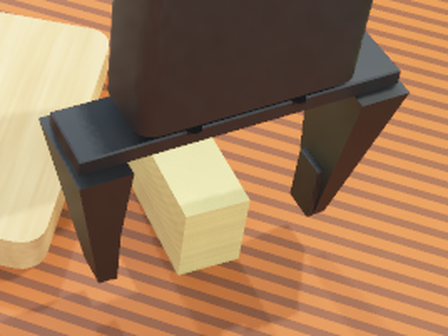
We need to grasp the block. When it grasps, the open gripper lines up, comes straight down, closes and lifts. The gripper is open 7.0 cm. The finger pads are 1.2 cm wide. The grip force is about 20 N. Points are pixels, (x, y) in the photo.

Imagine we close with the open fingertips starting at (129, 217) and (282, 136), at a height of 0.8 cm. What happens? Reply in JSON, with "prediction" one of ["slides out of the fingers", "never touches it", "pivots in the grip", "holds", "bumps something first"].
{"prediction": "holds"}
